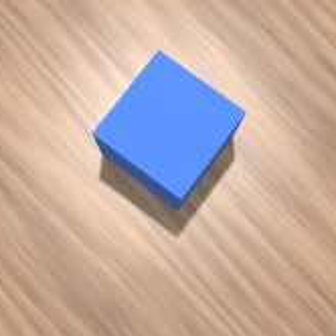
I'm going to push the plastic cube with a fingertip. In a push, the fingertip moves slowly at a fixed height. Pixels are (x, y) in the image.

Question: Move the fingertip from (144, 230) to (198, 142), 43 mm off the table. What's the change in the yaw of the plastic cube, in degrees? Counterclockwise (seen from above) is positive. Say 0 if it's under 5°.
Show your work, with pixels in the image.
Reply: In the image, it goes mostly up.
The center of mass is at (168, 135). Projected to the push's height, it's at (169, 127).
The push's line passes right of the center of mass.
Pushing up, right of the center of mass, turns it counterclockwise.
Answer: 42
